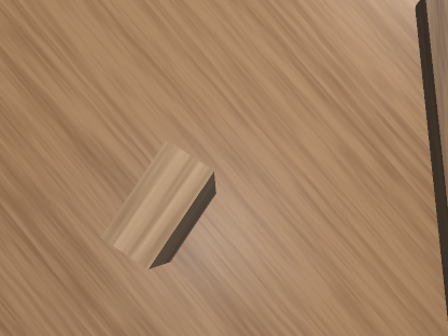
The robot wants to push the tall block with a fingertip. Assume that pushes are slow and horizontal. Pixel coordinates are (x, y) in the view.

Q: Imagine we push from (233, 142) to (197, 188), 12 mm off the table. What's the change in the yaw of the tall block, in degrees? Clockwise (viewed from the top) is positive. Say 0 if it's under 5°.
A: 0
